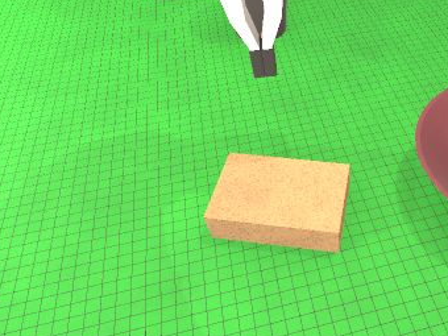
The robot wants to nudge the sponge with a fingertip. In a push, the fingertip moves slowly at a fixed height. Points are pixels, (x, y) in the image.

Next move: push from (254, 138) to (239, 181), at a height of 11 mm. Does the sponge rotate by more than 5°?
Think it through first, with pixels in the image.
In the image, it goes mostly down.
The center of mass is at (282, 200).
The push's line passes left of the center of mass.
Pushing down, left of the center of mass, turns it counterclockwise.
Answer: Yes
